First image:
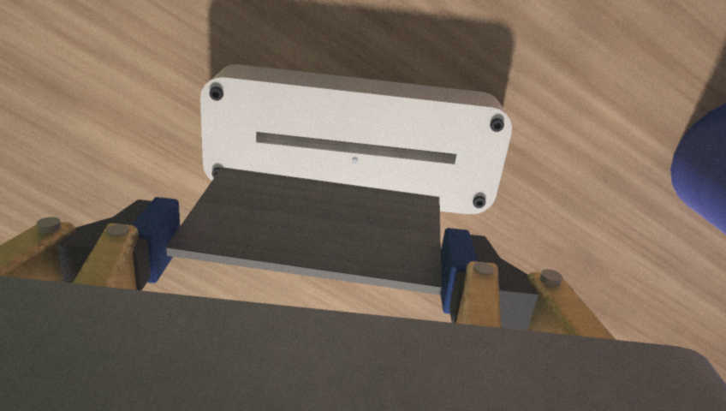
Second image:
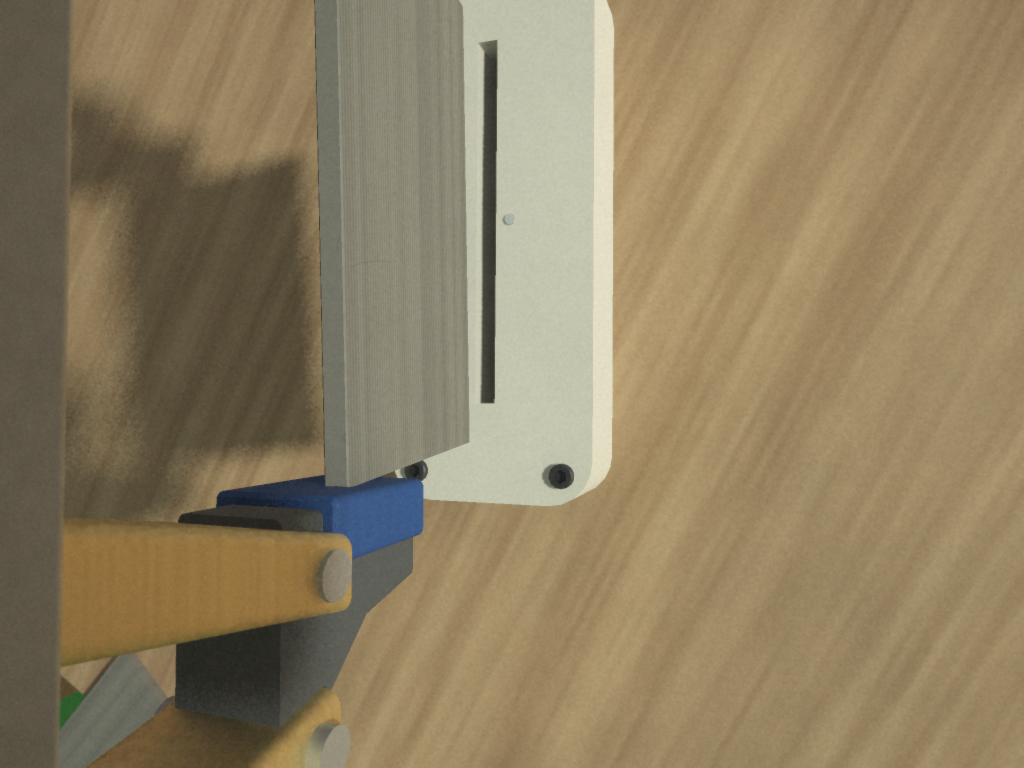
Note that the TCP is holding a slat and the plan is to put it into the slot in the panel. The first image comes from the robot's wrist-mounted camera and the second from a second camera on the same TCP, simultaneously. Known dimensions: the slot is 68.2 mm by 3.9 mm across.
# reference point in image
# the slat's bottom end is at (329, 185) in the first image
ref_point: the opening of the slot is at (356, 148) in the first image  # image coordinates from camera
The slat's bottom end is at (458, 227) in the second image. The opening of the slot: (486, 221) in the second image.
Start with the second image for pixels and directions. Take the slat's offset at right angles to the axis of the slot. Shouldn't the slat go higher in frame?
Yes
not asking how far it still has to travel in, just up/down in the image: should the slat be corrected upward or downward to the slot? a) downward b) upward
b
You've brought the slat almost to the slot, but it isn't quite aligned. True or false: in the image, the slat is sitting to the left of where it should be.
False
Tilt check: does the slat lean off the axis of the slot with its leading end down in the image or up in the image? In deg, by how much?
4° up
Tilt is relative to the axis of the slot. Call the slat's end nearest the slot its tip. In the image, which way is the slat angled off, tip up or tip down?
Tip up
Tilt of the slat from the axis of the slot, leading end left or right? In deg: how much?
5° left
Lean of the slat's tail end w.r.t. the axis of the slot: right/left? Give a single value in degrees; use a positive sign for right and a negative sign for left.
5
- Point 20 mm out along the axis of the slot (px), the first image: (352, 172)
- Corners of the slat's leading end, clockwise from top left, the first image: (222, 166), (439, 196), (437, 204), (222, 174)
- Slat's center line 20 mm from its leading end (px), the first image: (317, 221)
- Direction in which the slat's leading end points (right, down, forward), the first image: [0.11, -0.53, 0.84]
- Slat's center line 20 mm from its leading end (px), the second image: (409, 200)
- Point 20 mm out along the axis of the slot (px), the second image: (442, 191)
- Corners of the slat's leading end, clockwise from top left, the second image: (446, 10), (463, 8), (470, 441), (453, 440)
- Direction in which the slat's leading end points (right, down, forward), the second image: [0.24, -0.04, 0.97]
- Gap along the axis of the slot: 22.6 mm
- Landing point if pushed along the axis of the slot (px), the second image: (506, 255)
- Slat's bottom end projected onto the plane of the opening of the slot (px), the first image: (335, 156)
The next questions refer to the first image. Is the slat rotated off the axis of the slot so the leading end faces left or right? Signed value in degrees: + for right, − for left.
3
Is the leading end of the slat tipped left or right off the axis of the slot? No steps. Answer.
Right
